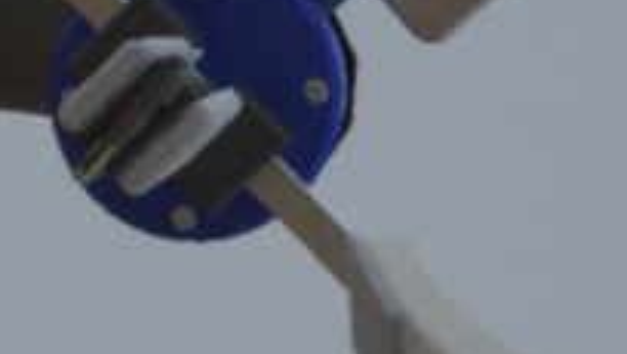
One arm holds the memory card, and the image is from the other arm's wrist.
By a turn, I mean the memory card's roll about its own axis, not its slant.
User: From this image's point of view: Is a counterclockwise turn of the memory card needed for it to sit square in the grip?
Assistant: no
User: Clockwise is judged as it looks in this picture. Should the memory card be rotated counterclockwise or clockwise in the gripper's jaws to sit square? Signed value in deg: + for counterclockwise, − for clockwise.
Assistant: -6
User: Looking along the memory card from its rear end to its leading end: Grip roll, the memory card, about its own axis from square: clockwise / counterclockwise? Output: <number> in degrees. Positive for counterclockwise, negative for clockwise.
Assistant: -6
